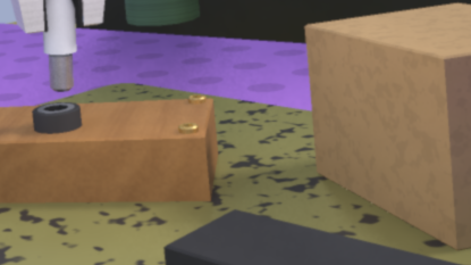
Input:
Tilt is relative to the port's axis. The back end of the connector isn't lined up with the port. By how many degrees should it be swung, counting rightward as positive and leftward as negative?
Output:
-3.4°

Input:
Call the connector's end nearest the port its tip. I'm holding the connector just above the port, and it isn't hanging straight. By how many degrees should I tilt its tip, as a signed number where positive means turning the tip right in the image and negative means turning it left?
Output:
3.4°

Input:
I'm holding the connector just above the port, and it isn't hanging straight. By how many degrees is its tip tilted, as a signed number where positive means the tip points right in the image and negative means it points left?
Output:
-3.4°

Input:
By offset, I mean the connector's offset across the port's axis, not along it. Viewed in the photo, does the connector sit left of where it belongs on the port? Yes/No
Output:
No

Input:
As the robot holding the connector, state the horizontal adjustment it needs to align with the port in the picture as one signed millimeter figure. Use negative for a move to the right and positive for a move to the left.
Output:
+2.8 mm

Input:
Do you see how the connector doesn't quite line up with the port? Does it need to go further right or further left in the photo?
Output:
It needs to go further left.
